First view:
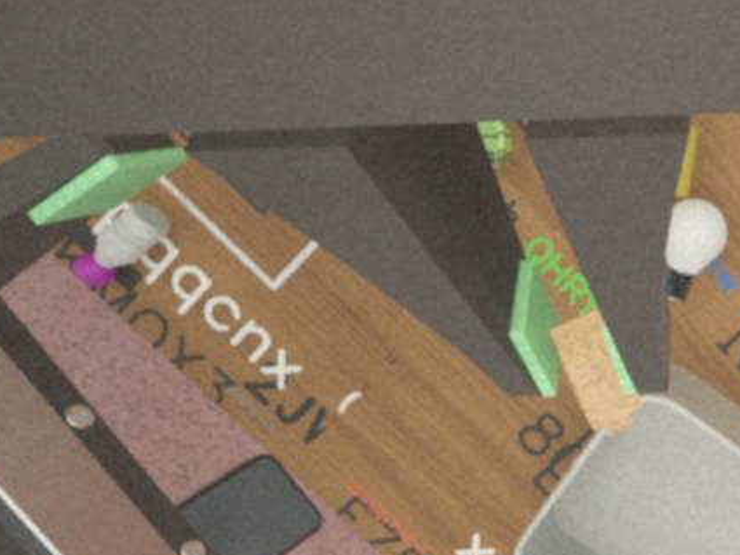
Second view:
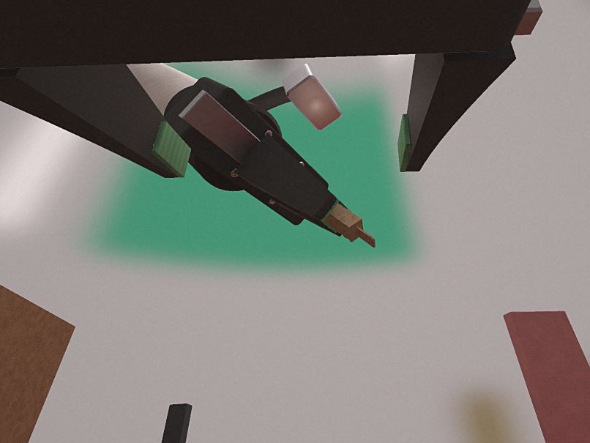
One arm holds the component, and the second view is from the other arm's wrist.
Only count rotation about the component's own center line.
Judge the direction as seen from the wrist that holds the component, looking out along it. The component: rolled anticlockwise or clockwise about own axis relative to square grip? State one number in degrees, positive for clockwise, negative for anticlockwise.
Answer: -28
